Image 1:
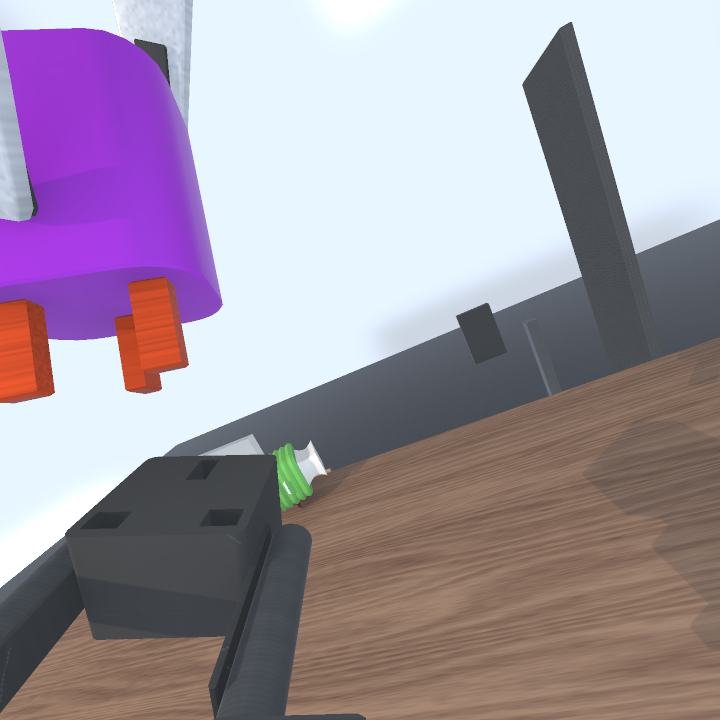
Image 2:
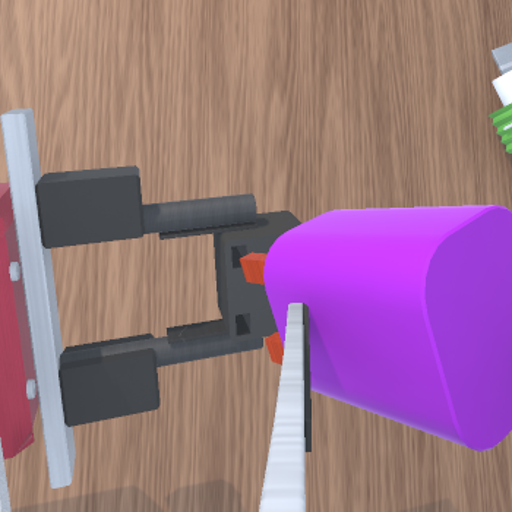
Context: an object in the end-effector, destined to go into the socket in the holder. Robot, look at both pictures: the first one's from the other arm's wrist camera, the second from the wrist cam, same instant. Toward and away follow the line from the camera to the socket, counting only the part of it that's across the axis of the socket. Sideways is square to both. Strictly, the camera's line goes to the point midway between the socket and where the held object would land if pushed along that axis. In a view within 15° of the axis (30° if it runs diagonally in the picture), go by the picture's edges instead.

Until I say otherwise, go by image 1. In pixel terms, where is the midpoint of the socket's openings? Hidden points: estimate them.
(188, 488)
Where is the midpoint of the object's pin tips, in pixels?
(127, 388)
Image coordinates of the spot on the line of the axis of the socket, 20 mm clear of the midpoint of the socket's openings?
(174, 402)
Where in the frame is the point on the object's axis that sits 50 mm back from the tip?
(92, 164)
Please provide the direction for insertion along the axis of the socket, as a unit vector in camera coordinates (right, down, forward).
[0.02, 0.97, 0.24]
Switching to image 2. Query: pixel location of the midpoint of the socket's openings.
(271, 286)
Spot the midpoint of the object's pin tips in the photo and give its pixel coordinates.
(288, 291)
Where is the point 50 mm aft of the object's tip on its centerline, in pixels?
(437, 314)
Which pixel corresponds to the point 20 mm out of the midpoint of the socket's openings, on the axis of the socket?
(289, 314)
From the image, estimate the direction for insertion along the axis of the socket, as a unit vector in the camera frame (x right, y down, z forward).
[-0.31, -0.18, 0.94]
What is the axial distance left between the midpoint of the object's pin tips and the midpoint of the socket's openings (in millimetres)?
23.4 mm
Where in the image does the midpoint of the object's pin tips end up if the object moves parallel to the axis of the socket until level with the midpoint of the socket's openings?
(267, 261)
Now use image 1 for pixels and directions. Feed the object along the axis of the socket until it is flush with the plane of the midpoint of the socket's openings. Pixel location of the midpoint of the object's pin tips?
(147, 491)
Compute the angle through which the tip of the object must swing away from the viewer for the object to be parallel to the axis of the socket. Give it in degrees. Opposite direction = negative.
+25
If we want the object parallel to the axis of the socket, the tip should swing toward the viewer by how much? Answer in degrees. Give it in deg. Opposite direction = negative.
-25
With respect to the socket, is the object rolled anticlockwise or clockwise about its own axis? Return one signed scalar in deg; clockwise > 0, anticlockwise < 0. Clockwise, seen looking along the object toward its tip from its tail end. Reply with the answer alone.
-11
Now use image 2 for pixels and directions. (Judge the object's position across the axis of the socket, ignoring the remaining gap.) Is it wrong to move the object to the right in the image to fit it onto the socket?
No
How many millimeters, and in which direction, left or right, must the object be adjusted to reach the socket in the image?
1.2 mm, right
